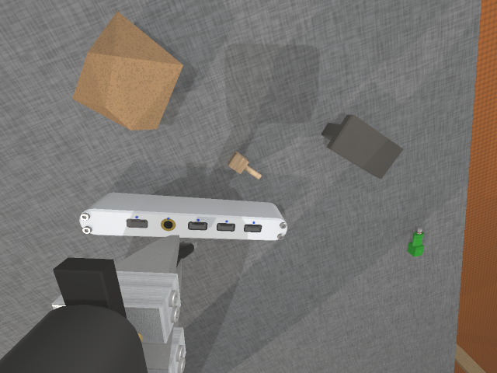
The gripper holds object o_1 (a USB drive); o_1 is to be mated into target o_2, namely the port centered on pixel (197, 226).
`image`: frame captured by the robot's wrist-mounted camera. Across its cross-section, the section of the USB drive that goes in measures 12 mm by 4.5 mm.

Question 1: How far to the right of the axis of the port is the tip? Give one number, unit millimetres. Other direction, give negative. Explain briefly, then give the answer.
Tip at x=189, y=243, port at x=197, y=226
Gap along the axis ≈ 9.4 mm
Pushed straight in, it lands at x=191, y=236
Its miss has a component of 4.5 px to the left
Scale that way ≈ 1.3 px/mm
Offset = 4.5 / 1.3 = 3.5 mm
Final answer: -3.5
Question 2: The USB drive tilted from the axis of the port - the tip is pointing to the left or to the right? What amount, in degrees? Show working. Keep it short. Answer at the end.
Tip at x=189, y=243
10 mm back along its center line: x=184, y=246
If it were straight, that would be at x=188, y=252
The difference has a component of 4.5 px to the left
At about 1.45 px/mm, that's 4.5 / 1.45 = 3.1 mm
Its back end leans asin(3.1 / 10) = 18° that way, so its tip points to the right
Final answer: right, 18 degrees
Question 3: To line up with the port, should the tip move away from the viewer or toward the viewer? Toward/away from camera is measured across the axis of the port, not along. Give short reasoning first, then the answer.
Tip at x=189, y=243, port at x=197, y=226
Gap along the axis ≈ 9.4 mm
Pushed straight in, it lands at x=191, y=236
Its miss has a component of 11.5 px away from the viewer
Scale that way ≈ 1.1 px/mm
Offset = 11.5 / 1.1 = 10.5 mm
Final answer: toward
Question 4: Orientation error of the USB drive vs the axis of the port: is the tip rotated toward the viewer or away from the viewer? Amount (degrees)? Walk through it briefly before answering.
Tip at x=189, y=243
10 mm back along its center line: x=184, y=246
If it were straight, that would be at x=188, y=252
The difference has a component of 3.9 px toward the viewer
At about 1.18 px/mm, that's 3.9 / 1.18 = 3.3 mm
Its back end leans asin(3.3 / 10) = 19° that way, so its tip points away from the viewer
Final answer: away, 19 degrees
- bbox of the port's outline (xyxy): [189, 222, 206, 229]
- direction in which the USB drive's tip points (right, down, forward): [0.09, 0.04, 1.00]
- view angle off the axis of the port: 31 degrees
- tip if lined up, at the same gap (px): x=196, y=232
